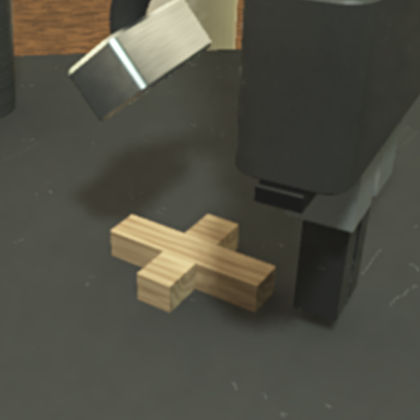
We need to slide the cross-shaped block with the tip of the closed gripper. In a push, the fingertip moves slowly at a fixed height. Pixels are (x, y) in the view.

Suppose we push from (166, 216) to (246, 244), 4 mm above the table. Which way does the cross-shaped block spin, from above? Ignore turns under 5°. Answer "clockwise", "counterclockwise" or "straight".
clockwise
